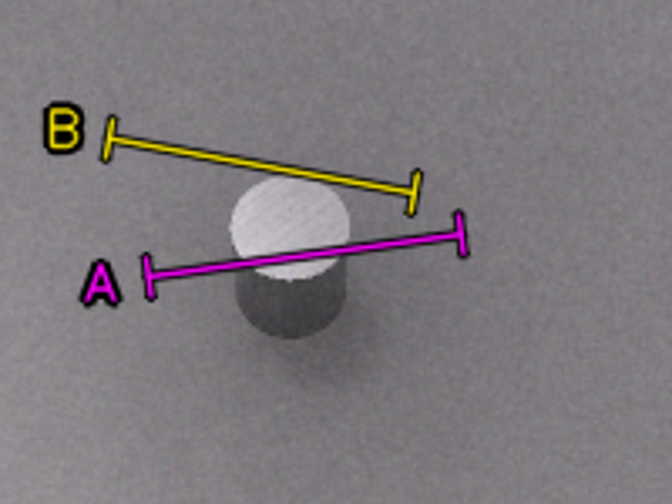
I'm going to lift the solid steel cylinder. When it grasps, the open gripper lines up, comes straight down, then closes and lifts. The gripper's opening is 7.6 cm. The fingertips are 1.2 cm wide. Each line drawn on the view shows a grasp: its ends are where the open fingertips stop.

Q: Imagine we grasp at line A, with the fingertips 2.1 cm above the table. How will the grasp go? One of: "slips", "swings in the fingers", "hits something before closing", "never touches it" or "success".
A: success
